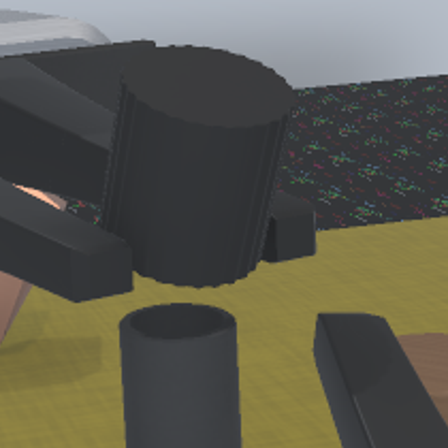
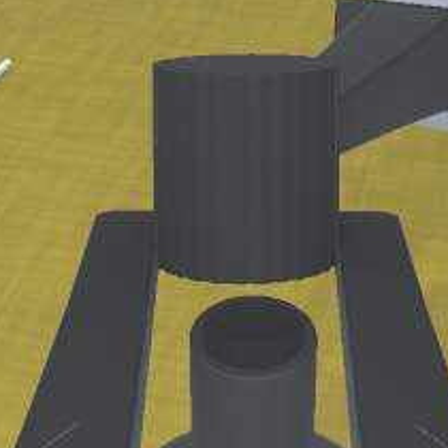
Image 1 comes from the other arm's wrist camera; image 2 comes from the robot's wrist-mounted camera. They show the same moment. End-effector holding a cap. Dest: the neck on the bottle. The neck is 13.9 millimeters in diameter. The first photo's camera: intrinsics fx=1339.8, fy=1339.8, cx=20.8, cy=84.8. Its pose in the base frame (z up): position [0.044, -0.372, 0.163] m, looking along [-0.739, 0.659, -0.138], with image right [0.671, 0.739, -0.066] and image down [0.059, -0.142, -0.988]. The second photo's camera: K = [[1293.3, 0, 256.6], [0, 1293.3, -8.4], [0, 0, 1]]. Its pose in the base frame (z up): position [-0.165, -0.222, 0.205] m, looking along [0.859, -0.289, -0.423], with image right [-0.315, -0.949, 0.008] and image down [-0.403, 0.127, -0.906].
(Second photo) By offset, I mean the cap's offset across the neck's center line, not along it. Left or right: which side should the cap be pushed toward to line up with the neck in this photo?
right
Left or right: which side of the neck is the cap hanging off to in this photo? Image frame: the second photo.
left
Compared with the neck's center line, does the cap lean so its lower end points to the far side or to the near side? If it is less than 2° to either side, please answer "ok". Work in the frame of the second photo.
Near side
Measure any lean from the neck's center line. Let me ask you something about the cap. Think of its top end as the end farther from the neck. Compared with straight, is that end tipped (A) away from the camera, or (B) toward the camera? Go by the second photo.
A
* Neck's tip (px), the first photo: (177, 320)
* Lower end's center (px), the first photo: (179, 238)
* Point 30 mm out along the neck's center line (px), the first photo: (164, 69)
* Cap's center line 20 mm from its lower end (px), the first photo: (207, 89)
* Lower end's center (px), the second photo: (246, 259)
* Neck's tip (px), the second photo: (253, 334)
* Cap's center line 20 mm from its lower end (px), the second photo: (245, 69)
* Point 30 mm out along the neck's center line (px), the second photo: (255, 92)
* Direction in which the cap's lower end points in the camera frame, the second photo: [0.00, 1.00, 0.05]
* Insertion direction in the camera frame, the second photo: [-0.01, 0.91, 0.42]
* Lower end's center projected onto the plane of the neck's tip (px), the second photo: (245, 333)
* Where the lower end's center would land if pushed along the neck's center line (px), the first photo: (183, 319)
